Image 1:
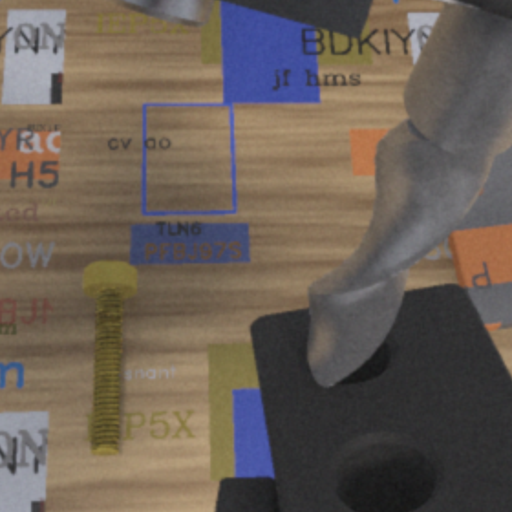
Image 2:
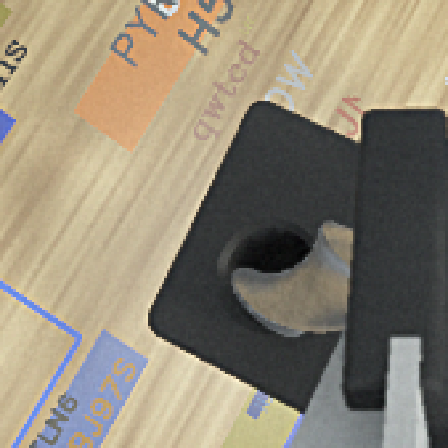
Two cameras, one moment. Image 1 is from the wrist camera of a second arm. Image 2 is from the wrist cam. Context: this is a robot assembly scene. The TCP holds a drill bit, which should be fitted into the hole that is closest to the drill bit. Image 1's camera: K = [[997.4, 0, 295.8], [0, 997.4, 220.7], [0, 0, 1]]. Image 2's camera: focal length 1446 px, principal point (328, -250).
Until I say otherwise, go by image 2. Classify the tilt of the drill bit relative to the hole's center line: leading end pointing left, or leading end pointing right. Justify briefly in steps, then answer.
Leading end at (268, 302)
20 mm back along its center line: (324, 280)
If it were straight, that would be at (238, 286)
The difference has a component of 81.2 px right
At about 7.74 px/mm, that's 81.2 / 7.74 = 10.5 mm
Its rear end leans asin(10.5 / 20) = 32° that way, so its leading end points left
Answer: left
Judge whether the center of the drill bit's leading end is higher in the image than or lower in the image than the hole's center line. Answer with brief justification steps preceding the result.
Leading end at (268, 302), hole at (270, 275)
Gap along the axis ≈ 2.9 mm
Pushed straight in, it lands at (272, 304)
Its miss has a component of 29.1 px down in the image
Scale that way ≈ 7.52 px/mm
Offset = 29.1 / 7.52 = 3.9 mm
Answer: lower
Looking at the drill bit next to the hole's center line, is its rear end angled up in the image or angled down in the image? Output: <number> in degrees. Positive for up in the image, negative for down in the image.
+3
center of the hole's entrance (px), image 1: (347, 351)
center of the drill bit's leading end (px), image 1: (326, 347)
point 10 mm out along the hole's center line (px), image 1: (341, 297)
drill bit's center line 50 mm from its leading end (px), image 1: (443, 141)
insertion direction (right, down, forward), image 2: [0.15, 0.44, 0.89]
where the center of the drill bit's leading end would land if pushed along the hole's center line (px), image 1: (328, 363)
